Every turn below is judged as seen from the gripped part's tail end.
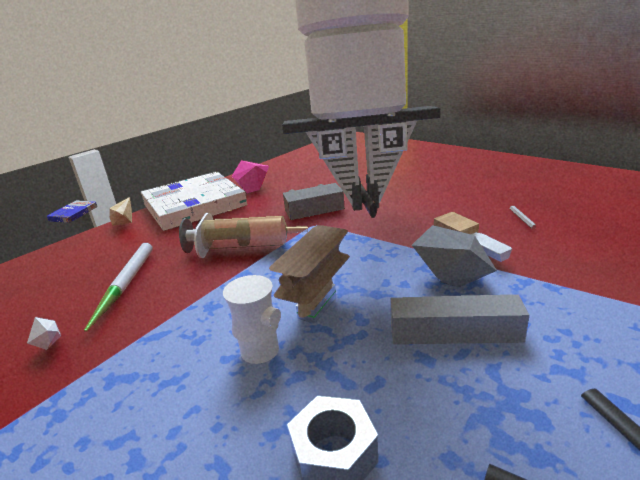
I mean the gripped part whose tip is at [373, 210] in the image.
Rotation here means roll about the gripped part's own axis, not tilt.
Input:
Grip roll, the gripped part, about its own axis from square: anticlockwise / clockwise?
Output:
anticlockwise
